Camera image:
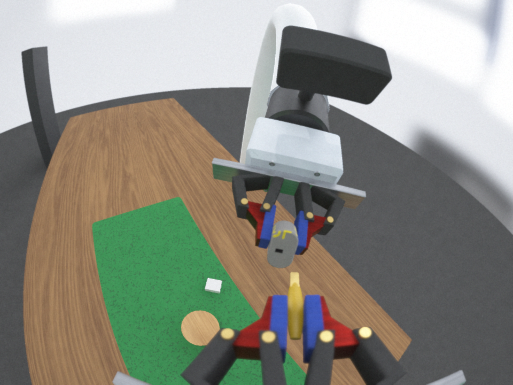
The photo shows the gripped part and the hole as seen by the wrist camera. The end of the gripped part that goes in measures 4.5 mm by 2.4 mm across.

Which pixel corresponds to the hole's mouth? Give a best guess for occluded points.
(279,250)

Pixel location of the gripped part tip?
(294,273)

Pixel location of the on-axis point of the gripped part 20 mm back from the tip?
(295,302)

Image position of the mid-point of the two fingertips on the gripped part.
(295,305)

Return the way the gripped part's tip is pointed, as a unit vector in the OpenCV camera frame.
[0.11, -0.41, 0.90]

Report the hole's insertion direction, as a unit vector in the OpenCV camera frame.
[0.08, -0.25, 0.96]

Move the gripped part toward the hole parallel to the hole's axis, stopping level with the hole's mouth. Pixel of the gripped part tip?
(292,254)

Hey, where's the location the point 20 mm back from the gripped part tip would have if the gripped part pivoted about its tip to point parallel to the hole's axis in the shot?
(297,297)

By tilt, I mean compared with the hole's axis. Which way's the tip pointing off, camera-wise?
Toward the camera.

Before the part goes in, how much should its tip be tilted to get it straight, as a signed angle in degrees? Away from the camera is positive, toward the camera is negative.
+10°

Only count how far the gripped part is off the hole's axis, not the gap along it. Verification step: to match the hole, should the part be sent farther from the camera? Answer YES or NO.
NO

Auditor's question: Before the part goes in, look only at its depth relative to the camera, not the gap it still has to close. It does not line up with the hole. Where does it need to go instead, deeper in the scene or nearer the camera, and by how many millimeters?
Nearer the camera, 3 mm

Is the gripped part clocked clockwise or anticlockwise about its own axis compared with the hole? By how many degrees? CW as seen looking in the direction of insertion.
Can't tell exactly from this view: somewhere between 13° clockwise and 24° anticlockwise. I'd look again from closer, or from another side.

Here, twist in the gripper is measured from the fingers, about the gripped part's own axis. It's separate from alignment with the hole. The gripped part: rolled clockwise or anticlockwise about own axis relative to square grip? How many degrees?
Can't tell exactly from this view: probably between 12° clockwise and 26° anticlockwise. I'd look again from closer, or from another side.

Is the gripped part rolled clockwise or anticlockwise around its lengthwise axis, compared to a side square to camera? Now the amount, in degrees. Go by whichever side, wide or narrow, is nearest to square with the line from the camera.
Can't tell exactly from this view: somewhere between 35° clockwise and 3° anticlockwise. A closer look or another angle would help.

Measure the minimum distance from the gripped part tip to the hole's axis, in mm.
8
